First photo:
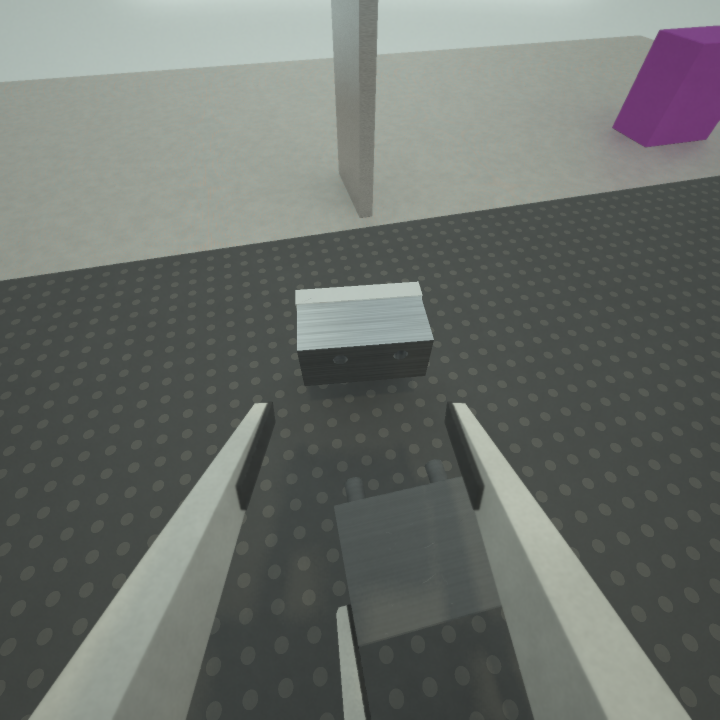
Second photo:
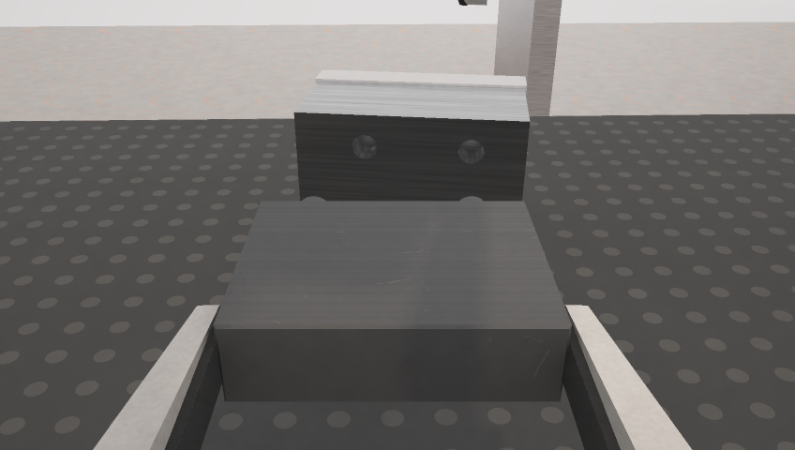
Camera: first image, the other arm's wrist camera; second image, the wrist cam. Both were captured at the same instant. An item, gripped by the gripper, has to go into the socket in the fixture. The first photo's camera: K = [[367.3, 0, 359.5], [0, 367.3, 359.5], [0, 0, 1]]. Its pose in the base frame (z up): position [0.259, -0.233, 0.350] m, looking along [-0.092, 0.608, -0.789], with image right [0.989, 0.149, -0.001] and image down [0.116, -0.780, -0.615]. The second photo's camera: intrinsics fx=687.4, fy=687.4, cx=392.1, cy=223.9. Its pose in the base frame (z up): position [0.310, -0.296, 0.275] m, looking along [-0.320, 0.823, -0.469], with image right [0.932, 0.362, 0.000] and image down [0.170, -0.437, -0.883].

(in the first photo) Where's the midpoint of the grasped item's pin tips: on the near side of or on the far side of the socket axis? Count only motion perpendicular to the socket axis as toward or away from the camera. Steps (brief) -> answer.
The first photo: leading end at (393, 471), socket at (370, 357)
The second photo: leading end at (392, 210), socket at (417, 149)
Let g be the gap along the axis, d the offset away from the first photo's camera, and s the offset to the right in the first photo
s ≈ 2.1 mm
In the first photo it looks 44.9 mm out along the axis: 0.79 g + 0.61 d = 44.9
In the second photo it looks 13.2 mm out along the axis: 0.38 g + 0.88 d - 0.29 s = 13.2
Solving: g = 67.1 mm, d = -13.3 mm
Answer: near side
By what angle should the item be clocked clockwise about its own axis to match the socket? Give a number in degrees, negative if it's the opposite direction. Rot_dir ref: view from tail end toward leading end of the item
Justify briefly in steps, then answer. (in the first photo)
Across its leading end, its midline runs from (344, 482) to (440, 460)
Matched to the socket, that would run from (344, 482) to (440, 460)
So it's rolled about 0°
Answer: 0
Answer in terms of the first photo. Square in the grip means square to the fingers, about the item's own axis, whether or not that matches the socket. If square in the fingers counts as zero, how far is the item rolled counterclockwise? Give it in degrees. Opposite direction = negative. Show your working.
Across its leading end, its midline runs from (344, 482) to (440, 460)
Square in the fingers, that would run from (344, 482) to (440, 460)
So it's rolled about 0°
Answer: 0
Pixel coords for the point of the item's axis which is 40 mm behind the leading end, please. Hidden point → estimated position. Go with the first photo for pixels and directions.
(427, 589)
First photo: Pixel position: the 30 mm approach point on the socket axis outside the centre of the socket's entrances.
(378, 406)
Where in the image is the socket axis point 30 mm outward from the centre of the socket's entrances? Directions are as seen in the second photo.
(407, 191)
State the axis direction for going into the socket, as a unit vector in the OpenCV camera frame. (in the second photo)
[0.12, -0.47, 0.88]
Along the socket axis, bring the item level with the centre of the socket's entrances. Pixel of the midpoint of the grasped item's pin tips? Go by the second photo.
(420, 106)
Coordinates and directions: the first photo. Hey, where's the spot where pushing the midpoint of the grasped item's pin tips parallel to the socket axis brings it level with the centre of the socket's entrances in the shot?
(372, 340)
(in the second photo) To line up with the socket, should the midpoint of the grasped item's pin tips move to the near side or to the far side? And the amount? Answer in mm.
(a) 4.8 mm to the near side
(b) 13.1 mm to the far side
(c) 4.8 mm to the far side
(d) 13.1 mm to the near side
b
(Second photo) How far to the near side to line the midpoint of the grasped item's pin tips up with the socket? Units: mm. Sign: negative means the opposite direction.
-13.1
